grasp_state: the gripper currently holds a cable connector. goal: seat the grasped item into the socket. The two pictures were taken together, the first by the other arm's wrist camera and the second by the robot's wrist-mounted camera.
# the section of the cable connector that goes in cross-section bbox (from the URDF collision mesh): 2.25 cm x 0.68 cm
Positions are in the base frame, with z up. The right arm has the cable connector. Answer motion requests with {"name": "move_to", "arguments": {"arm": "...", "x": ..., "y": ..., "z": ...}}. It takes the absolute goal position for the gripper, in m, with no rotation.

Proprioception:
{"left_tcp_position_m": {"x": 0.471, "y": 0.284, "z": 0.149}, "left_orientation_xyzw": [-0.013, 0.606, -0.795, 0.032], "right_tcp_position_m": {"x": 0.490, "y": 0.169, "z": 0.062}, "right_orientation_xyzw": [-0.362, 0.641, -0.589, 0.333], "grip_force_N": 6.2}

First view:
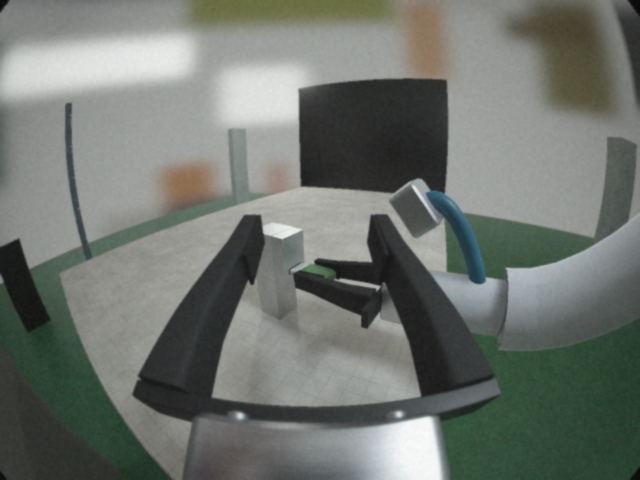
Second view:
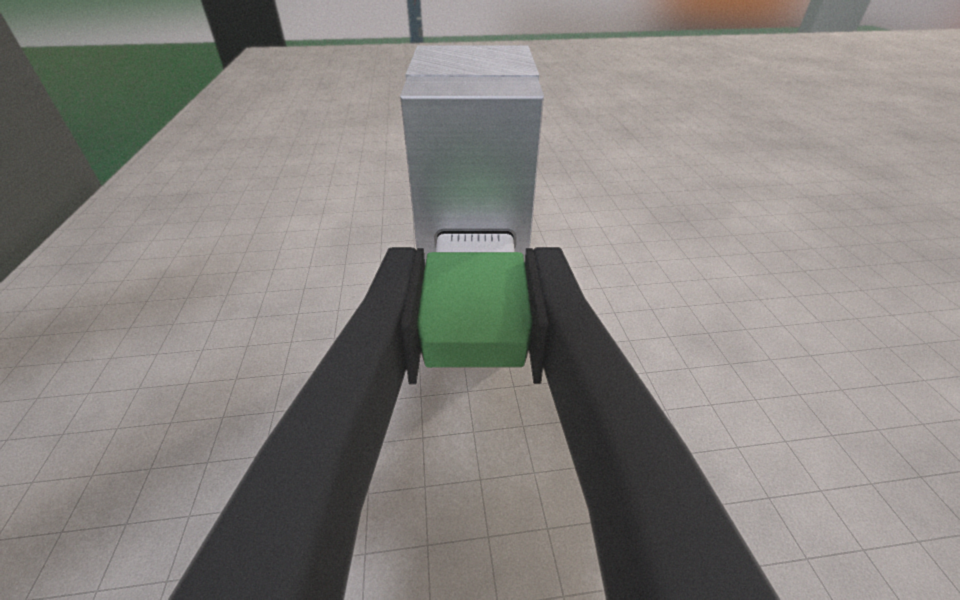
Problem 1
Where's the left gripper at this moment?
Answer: {"x": 0.471, "y": 0.284, "z": 0.149}
